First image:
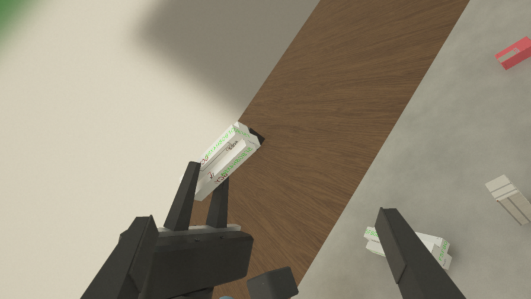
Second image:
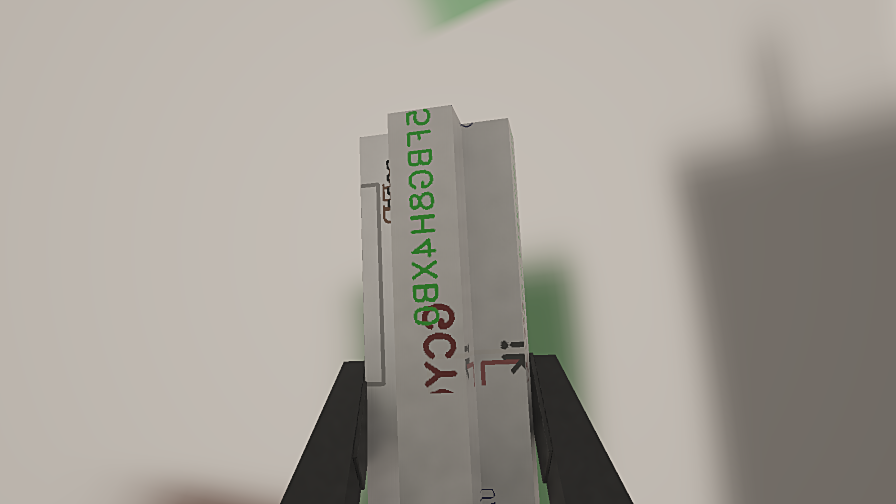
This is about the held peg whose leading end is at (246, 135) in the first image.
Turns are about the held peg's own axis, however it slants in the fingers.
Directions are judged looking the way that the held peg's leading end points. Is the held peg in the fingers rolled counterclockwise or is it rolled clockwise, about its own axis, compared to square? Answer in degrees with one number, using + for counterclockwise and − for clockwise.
12
